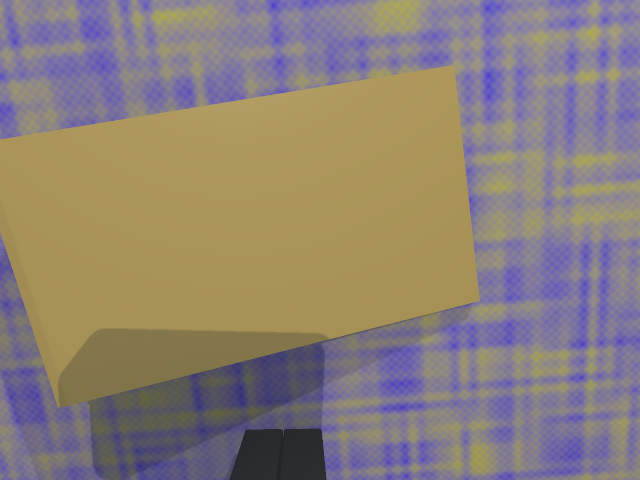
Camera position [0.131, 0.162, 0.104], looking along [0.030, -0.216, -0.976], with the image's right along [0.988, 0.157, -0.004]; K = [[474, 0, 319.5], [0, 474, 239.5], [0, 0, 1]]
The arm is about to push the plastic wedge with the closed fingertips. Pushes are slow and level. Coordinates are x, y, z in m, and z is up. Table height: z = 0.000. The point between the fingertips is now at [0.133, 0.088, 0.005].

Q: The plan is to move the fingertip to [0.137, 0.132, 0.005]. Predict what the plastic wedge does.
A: It slides, and turns counterclockwise by about 20° (seen from above).
